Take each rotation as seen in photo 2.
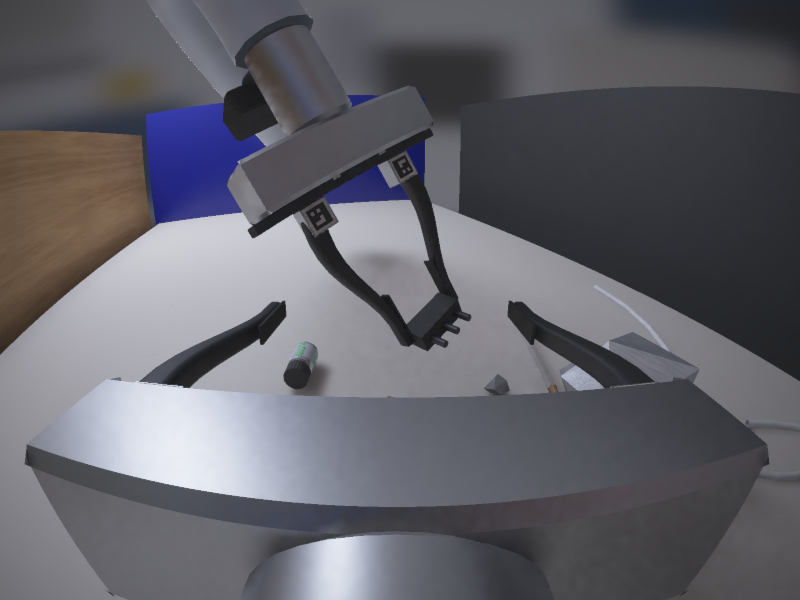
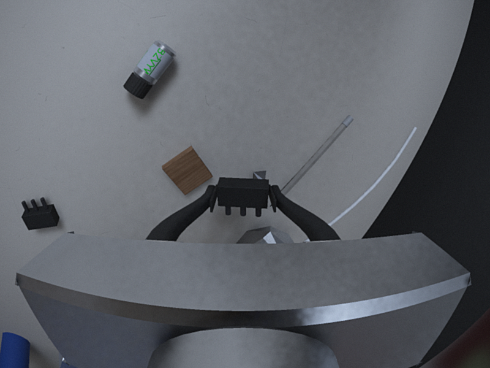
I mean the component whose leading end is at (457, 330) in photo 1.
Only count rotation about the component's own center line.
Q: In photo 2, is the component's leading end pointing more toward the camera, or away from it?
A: away
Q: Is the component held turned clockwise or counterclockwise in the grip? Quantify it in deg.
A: 4.9° clockwise
